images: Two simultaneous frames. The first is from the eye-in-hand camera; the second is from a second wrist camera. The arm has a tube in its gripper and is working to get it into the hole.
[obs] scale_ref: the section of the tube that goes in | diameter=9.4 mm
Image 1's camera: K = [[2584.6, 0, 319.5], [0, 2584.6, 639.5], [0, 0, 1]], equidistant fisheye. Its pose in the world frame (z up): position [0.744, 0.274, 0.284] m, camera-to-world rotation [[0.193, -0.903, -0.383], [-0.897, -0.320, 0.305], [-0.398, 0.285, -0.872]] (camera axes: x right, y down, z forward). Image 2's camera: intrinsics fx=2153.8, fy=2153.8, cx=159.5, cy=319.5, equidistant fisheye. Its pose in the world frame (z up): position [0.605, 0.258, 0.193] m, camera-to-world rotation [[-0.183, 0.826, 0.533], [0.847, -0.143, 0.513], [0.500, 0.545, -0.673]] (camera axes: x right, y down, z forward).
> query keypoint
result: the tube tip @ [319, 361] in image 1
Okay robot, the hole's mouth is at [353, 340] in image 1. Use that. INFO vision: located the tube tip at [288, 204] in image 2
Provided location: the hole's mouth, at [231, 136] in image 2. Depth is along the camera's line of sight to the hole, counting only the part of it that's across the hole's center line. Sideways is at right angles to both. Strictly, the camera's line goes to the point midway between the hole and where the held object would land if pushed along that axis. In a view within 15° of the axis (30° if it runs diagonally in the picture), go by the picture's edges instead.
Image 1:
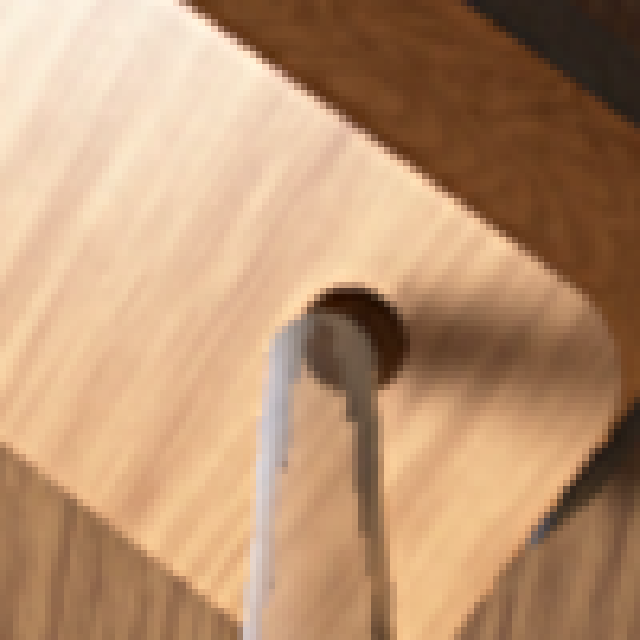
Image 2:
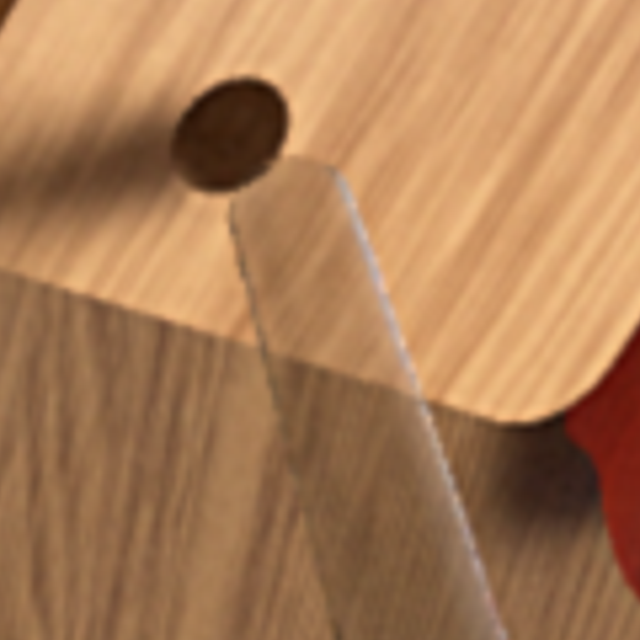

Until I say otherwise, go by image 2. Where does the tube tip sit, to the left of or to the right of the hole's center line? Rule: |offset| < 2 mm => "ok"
ok
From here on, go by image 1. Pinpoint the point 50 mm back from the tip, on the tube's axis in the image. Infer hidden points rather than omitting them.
[319, 561]
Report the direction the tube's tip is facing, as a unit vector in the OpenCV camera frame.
[0.00, -0.37, 0.93]
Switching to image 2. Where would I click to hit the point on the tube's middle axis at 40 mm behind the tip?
[396, 564]
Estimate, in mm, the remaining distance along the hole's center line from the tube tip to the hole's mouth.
9.8 mm
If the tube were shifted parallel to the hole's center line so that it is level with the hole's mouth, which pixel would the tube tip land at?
[229, 143]
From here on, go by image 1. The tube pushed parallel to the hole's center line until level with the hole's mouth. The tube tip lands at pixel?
[355, 334]
